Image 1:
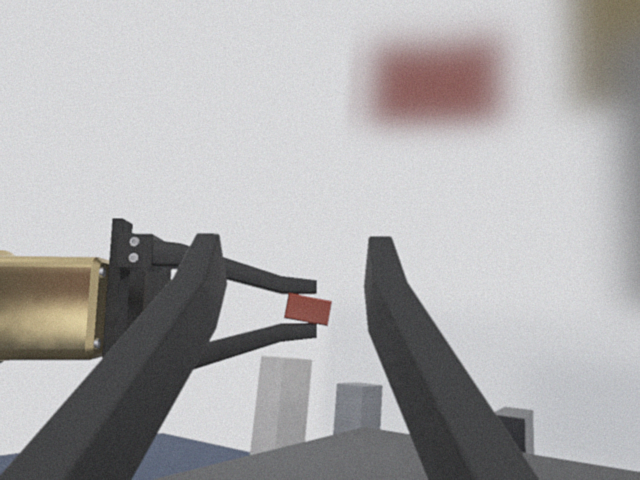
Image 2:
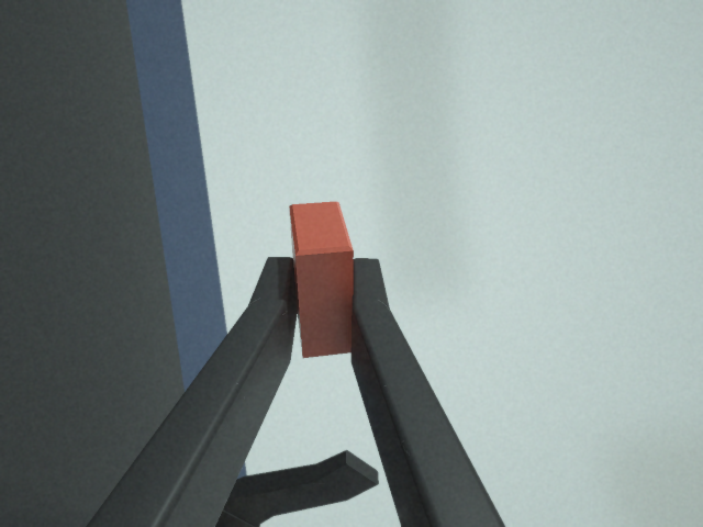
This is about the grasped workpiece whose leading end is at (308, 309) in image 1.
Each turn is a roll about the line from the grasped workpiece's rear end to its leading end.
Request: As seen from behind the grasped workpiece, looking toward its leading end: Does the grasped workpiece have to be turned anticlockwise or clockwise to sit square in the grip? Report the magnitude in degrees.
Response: clockwise, 10.0°
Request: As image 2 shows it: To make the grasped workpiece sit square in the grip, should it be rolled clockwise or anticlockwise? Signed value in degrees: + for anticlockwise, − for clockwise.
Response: -10.0
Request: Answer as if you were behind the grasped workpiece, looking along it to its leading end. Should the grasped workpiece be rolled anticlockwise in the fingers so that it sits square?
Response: no
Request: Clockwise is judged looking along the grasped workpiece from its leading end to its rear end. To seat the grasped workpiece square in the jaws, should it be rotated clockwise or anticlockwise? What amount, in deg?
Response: anticlockwise, 10.0°
